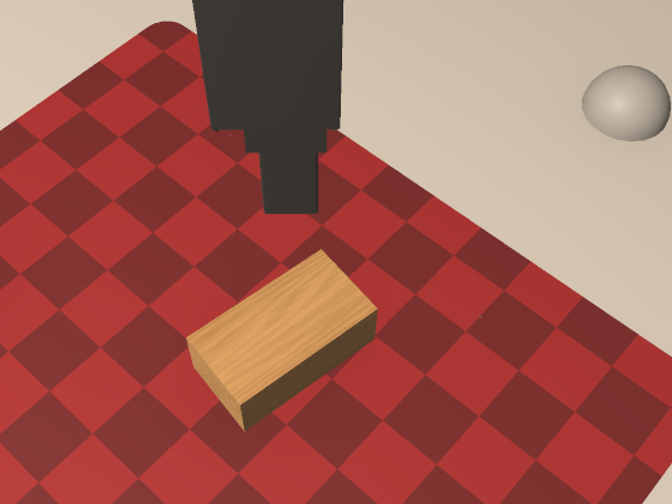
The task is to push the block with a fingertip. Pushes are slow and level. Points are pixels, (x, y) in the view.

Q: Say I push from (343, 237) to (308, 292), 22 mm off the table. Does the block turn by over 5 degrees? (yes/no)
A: no
